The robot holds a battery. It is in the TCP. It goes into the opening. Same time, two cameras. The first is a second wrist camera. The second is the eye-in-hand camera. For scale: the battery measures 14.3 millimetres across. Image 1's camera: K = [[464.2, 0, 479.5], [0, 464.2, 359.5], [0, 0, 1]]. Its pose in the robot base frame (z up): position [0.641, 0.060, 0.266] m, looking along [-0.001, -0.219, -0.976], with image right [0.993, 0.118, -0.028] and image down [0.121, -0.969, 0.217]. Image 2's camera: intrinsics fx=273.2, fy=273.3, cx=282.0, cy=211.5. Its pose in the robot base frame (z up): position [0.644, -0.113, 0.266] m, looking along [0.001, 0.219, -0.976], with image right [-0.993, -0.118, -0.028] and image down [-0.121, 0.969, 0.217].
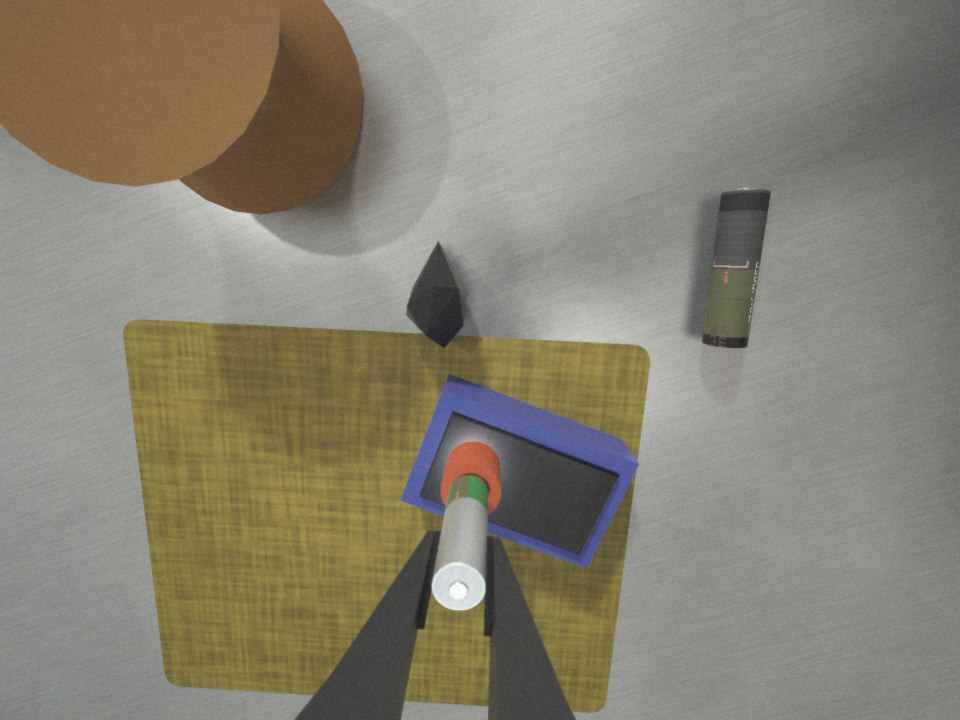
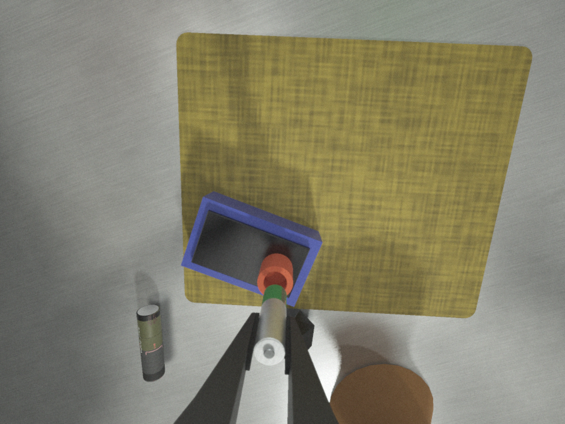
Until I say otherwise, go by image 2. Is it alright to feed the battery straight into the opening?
No. Shift the battery 1 mm left and 4 mm to the near side. Then push it straight in.
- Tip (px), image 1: (468, 492)
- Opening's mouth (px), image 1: (470, 492)
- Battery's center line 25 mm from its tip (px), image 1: (464, 532)
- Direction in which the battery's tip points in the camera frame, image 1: [0.03, -0.22, 0.98]
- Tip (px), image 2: (275, 294)
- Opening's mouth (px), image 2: (275, 282)
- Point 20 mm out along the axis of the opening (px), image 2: (273, 299)
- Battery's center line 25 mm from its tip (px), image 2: (272, 318)
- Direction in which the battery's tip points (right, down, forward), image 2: [0.03, -0.22, 0.98]
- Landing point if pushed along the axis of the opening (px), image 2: (275, 288)
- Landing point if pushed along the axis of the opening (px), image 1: (469, 482)
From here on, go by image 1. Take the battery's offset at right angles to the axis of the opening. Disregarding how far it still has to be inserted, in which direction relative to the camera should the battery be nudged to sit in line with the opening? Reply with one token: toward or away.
away
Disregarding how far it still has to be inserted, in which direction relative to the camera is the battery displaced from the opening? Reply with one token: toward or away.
toward
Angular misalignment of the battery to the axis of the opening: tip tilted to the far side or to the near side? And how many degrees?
0.0°
